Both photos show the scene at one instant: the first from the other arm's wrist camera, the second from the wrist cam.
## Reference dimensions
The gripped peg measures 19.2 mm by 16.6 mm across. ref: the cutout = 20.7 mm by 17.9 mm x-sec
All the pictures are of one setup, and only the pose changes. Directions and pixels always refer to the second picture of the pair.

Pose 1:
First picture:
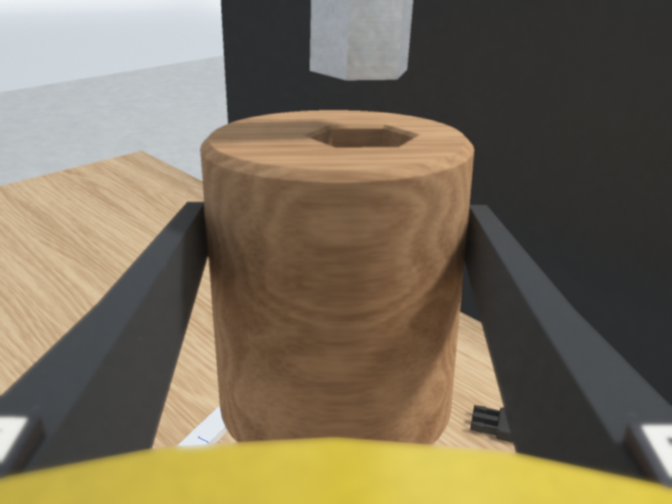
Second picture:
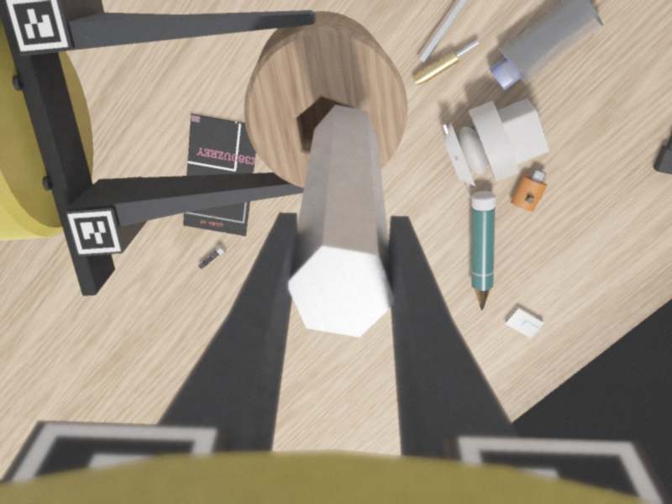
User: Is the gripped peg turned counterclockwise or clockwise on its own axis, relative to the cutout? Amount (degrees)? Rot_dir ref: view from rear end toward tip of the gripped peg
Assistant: counterclockwise, 10°
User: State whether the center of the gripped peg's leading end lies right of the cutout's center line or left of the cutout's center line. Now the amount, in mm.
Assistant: right, 5.3 mm
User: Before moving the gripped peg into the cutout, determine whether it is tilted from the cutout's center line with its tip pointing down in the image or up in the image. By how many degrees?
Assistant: up, 2°
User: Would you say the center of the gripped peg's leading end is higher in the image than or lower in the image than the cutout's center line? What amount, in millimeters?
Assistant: higher, 1.1 mm
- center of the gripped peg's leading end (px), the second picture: (346, 135)
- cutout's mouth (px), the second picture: (327, 129)
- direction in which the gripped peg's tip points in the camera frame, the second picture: [0.02, -0.45, 0.89]

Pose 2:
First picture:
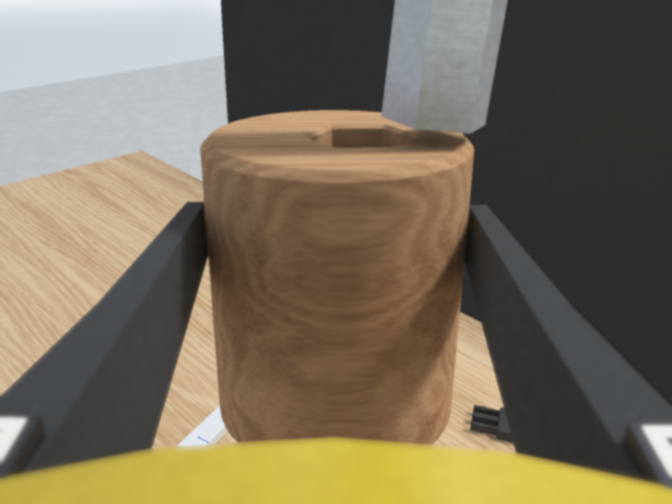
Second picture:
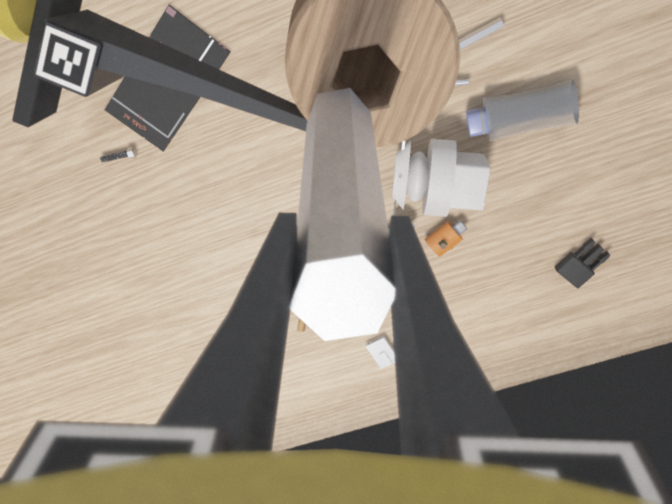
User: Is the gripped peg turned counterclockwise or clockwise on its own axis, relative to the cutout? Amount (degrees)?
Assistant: clockwise, 1°
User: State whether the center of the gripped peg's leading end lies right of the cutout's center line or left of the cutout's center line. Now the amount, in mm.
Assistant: left, 8.2 mm
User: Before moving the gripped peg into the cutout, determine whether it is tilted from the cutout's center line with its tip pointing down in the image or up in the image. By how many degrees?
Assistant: up, 4°
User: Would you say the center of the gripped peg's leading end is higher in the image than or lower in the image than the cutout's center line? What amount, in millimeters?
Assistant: lower, 10.5 mm
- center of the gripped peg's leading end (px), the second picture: (338, 118)
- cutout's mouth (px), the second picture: (366, 79)
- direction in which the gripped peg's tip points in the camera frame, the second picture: [0.00, -0.52, 0.86]
